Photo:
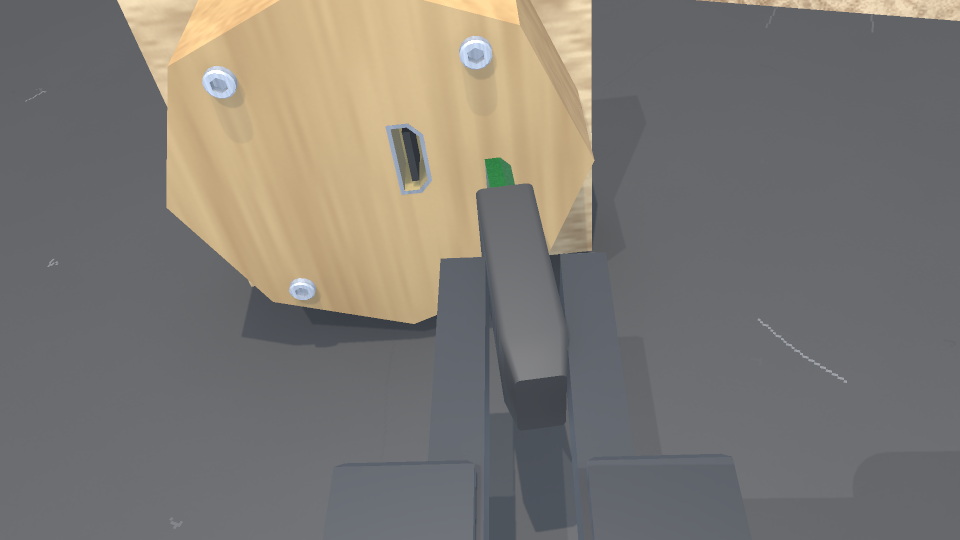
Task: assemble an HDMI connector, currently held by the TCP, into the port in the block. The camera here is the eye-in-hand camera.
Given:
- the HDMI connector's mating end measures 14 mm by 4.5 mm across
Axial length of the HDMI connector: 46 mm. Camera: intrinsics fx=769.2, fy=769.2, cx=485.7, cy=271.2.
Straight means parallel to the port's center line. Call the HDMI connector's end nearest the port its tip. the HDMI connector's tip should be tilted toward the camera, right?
no
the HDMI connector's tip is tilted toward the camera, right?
yes
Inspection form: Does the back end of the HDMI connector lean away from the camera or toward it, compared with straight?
The back end leans 2° away from the camera.
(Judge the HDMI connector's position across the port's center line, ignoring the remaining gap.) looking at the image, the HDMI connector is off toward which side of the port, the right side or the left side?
the right side
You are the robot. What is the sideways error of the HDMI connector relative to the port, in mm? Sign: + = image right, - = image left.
+16 mm
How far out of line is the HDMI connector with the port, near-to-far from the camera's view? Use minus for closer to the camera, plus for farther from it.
+2 mm
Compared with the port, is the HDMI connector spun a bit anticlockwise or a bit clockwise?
clockwise
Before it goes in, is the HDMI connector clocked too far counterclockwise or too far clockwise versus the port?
clockwise
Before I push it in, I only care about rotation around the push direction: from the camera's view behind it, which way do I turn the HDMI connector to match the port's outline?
Counterclockwise
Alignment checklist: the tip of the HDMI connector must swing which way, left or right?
right
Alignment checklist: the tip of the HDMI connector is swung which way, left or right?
left
